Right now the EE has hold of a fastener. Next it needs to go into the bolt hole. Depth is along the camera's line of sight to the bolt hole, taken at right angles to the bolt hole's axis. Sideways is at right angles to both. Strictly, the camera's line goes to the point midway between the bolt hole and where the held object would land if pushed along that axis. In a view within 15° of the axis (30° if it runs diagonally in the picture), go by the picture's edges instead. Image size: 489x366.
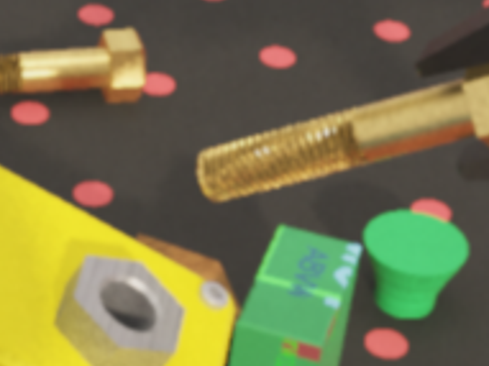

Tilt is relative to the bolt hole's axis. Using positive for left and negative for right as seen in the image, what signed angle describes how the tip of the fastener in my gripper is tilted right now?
33°
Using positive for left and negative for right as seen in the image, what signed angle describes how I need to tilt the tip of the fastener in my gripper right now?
-33°
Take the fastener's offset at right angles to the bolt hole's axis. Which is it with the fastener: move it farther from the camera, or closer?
Move it closer to the camera, 38.4 mm.
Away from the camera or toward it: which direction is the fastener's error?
Away from the camera.
